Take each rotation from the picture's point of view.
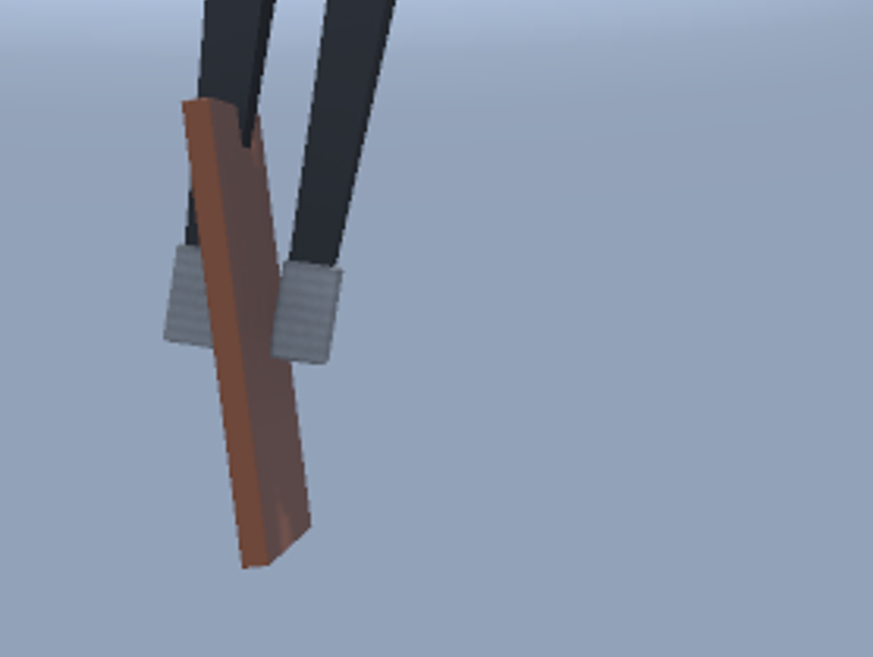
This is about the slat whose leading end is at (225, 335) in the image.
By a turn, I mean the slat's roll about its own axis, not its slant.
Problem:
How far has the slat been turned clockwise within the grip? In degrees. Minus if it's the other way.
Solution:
-16.4
